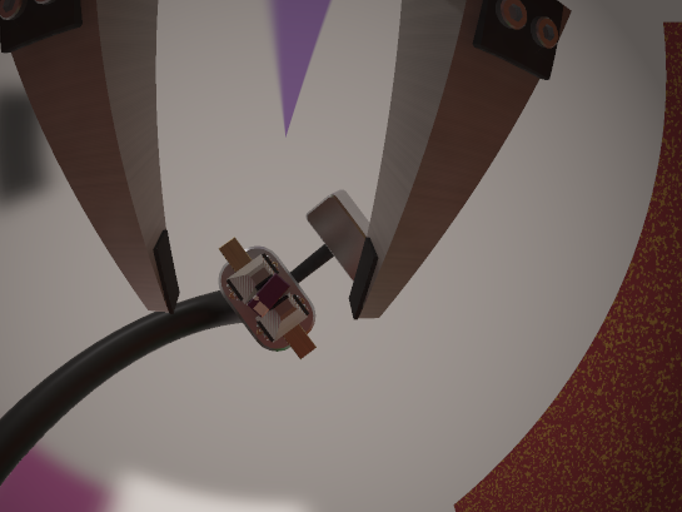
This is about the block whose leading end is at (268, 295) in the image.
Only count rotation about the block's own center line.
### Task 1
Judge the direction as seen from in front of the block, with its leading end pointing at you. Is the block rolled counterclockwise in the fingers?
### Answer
Yes
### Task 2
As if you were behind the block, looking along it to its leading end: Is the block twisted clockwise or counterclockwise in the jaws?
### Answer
Clockwise
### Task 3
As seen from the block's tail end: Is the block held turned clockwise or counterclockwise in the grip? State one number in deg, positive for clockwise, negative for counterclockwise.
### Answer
12
